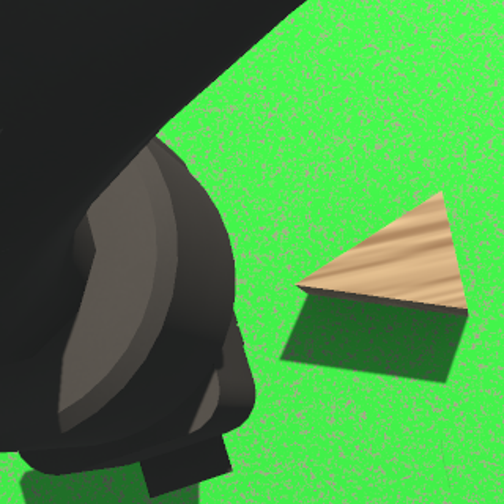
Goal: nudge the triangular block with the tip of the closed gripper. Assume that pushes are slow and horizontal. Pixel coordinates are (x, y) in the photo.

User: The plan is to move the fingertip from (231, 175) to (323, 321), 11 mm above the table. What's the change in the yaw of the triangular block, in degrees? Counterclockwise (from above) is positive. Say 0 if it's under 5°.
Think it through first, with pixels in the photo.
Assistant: In the photo, it goes mostly down.
The center of mass is at (404, 266).
The push's line passes left of the center of mass.
Pushing down, left of the center of mass, turns it counterclockwise.
Answer: 33
